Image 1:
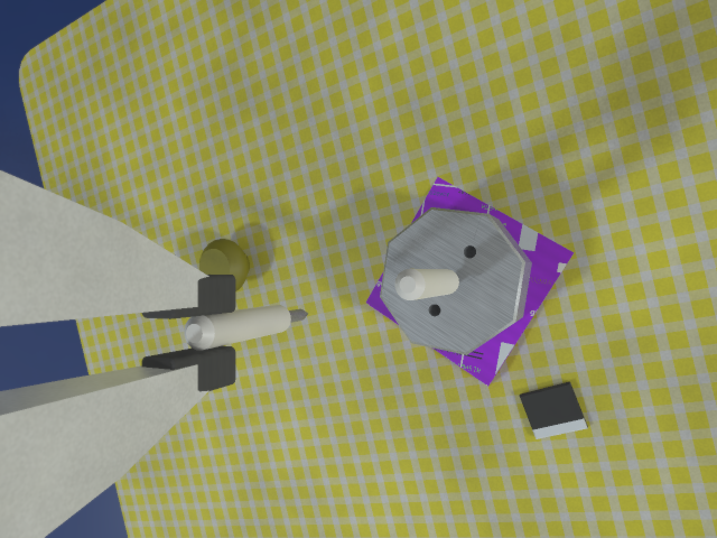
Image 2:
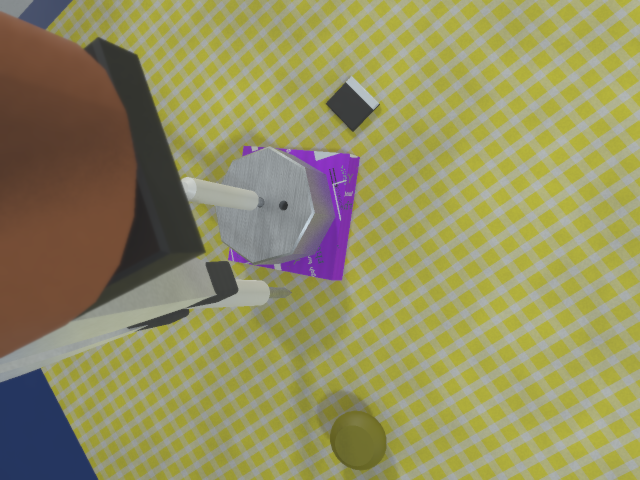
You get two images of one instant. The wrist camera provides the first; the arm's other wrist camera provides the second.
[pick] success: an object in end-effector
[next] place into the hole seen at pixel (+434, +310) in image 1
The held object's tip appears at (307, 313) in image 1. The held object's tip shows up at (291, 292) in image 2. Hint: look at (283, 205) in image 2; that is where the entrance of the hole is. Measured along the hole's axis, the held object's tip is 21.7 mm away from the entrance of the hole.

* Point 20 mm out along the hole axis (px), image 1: (418, 314)
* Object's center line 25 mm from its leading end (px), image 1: (273, 319)
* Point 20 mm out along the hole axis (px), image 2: (258, 200)
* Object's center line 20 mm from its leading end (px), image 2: (262, 292)
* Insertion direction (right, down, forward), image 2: [0.42, 0.03, 0.91]
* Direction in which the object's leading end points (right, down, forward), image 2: [0.44, 0.09, 0.89]
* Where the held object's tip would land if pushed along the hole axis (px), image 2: (315, 289)
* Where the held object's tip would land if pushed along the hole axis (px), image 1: (334, 309)
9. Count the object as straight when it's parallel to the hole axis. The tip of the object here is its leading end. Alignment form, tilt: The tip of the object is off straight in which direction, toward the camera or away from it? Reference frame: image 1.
The tip is off straight by 4° away from the camera.
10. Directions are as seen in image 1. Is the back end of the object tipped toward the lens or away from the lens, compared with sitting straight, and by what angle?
Toward the lens, 4°
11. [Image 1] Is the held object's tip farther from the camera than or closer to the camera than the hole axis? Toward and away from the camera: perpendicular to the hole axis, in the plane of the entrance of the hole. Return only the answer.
Farther
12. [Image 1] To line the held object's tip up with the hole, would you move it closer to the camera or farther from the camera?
Closer
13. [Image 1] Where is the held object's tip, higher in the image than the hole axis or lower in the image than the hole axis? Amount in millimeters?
7.0 mm higher
